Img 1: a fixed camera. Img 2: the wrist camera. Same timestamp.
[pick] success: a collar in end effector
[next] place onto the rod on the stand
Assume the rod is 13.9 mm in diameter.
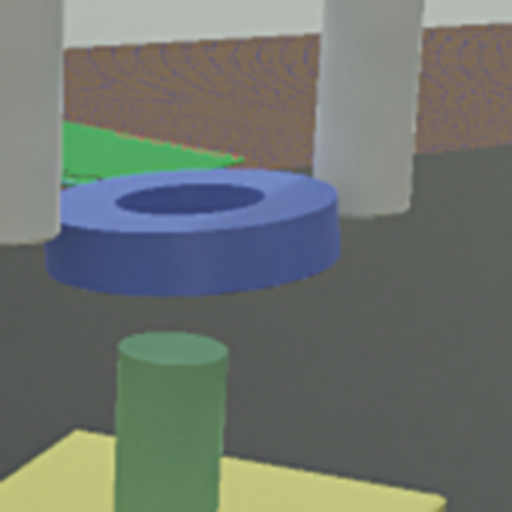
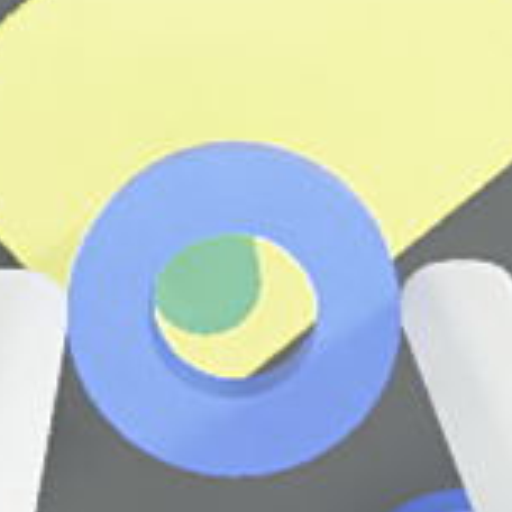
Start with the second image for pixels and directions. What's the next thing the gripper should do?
Swing the collar's back end 4° right and 5° away from the camera, pivoting on its leading end. Move the collar 3 mm left. Then guide it straight on.

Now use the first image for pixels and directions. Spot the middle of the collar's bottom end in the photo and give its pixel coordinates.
(194, 261)

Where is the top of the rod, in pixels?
(173, 348)

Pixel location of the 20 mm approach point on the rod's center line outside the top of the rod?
(180, 196)

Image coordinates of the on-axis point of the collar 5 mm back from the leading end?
(191, 222)

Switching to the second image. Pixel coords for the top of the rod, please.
(205, 282)

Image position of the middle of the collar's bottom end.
(235, 298)

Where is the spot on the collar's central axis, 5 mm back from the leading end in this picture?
(233, 309)

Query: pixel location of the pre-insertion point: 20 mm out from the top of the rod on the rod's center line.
(208, 339)

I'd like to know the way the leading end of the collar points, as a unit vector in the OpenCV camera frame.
[0.07, -0.19, 0.98]

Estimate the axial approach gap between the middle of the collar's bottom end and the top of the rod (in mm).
11 mm

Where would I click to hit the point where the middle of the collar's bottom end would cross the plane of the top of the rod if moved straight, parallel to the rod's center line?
(232, 269)

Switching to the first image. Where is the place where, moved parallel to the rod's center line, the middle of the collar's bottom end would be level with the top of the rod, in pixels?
(190, 342)

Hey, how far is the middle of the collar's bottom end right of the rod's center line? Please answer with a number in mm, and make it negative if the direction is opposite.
2

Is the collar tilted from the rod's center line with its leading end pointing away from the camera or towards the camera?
Towards

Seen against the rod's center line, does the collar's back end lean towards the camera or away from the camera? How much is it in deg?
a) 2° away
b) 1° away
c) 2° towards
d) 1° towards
a
